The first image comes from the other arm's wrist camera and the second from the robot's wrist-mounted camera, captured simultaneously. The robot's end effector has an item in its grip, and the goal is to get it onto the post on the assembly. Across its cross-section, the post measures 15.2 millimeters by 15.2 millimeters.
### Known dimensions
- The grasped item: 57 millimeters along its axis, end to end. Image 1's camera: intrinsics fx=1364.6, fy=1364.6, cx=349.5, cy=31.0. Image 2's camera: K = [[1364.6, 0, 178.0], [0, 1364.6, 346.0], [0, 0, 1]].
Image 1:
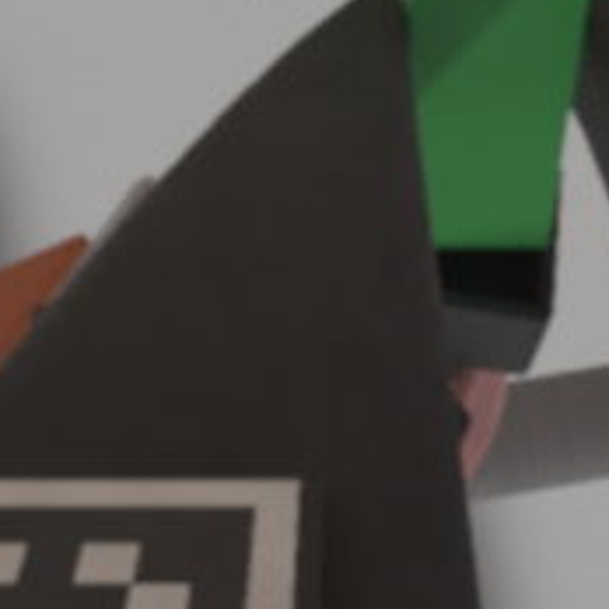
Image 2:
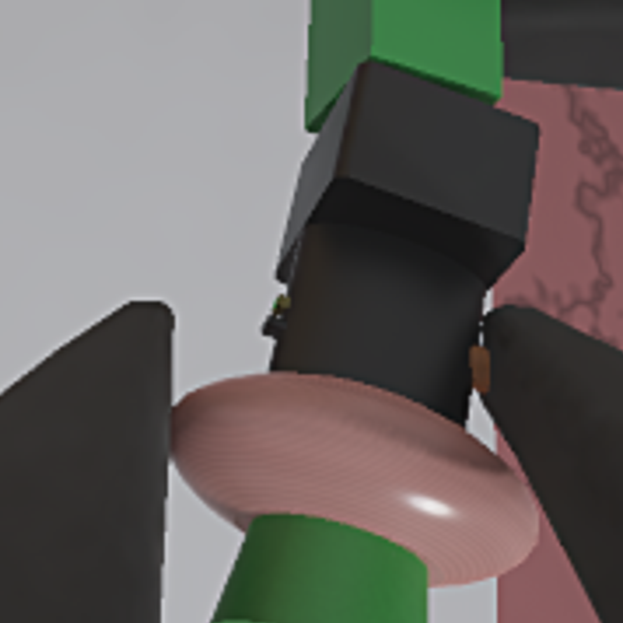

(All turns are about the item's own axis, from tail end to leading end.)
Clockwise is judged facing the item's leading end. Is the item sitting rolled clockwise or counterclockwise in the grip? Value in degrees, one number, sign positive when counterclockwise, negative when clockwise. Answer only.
15
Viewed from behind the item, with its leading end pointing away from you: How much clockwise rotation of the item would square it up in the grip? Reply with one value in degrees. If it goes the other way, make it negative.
-15
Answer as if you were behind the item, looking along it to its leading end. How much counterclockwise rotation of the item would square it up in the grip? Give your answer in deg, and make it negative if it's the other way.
15
